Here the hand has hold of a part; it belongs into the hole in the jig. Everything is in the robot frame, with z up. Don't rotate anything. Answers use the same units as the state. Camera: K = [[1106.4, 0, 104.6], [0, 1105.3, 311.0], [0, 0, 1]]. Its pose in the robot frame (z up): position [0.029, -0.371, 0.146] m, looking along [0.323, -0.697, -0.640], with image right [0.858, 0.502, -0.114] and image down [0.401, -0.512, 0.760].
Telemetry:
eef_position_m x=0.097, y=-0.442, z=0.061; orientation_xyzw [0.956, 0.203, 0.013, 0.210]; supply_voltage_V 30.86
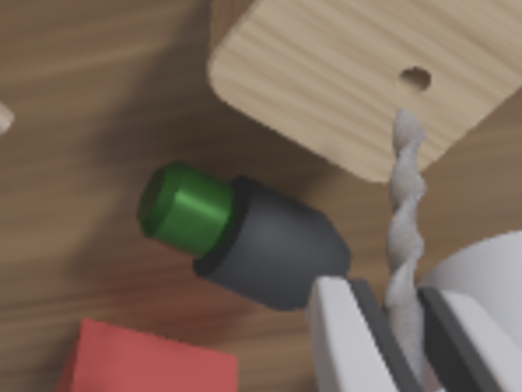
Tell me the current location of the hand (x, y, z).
x=0.097, y=-0.442, z=0.061

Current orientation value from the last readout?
[0.956, 0.203, 0.013, 0.210]
